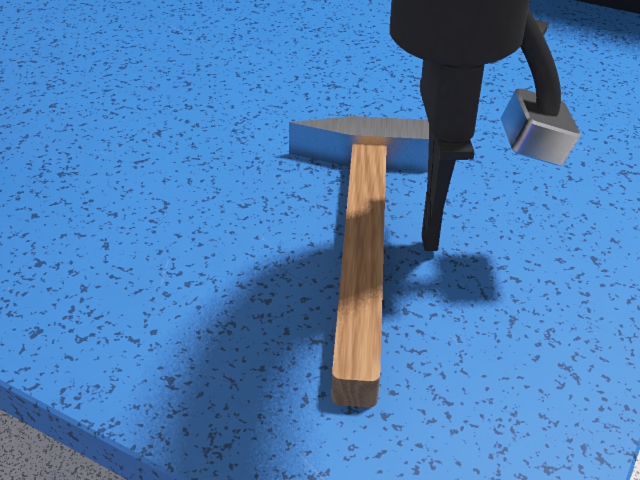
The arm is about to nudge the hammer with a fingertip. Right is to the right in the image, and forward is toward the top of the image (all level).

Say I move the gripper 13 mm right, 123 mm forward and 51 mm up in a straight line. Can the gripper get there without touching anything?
Yes.
